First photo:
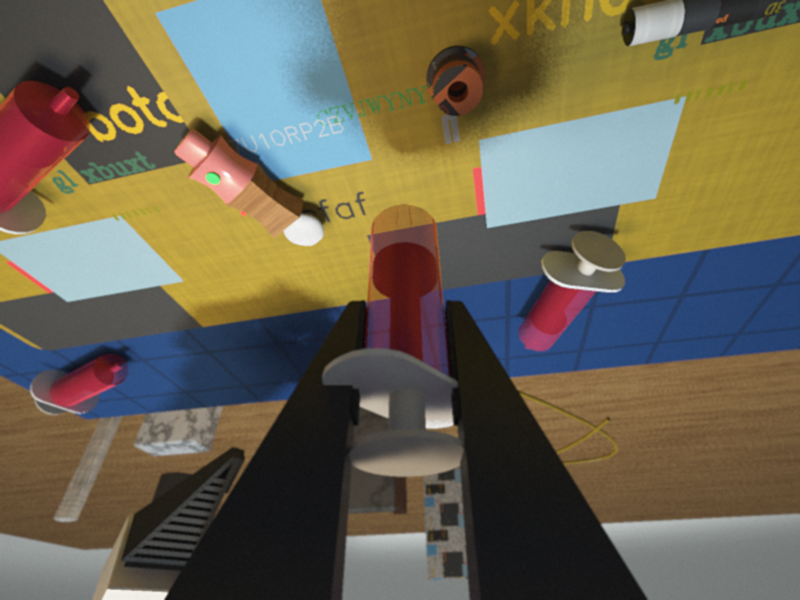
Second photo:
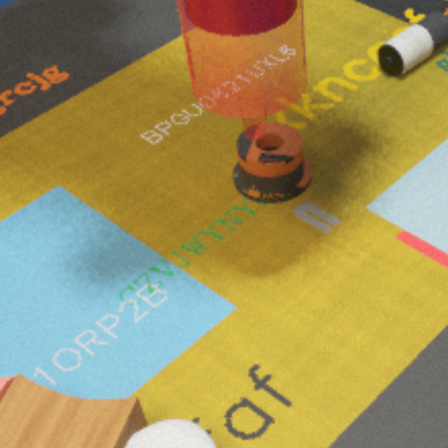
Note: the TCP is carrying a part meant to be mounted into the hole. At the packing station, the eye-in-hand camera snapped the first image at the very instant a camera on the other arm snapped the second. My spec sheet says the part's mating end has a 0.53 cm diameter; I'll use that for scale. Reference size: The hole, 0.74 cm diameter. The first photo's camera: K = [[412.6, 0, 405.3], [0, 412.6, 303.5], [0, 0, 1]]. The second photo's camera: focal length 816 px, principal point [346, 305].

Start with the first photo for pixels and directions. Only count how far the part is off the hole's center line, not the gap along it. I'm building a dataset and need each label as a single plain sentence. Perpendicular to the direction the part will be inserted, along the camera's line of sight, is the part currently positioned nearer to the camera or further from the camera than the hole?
It is positioned further from the camera.
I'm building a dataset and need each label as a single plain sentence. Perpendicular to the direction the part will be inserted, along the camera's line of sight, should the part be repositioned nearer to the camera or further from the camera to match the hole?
It should be repositioned nearer to the camera.
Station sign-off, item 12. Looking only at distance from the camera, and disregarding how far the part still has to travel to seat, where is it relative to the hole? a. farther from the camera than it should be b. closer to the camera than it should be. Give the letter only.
a
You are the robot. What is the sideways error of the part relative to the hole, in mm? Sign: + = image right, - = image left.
-22.8 mm
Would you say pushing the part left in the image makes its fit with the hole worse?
Yes
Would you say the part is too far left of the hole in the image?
Yes
